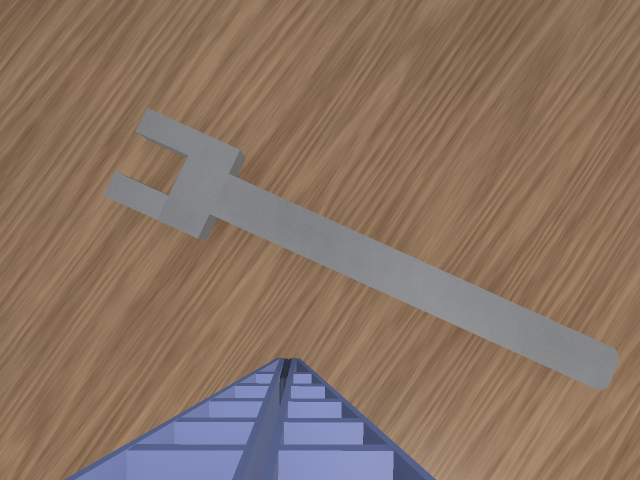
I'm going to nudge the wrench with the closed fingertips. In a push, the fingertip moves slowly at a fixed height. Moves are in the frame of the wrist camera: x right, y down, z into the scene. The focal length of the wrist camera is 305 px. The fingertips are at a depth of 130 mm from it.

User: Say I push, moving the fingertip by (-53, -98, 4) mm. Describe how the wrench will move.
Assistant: It slides, and turns clockwise by about 15° (seen from above).

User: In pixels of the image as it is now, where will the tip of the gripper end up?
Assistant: (167, 144)

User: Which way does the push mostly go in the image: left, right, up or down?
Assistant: up
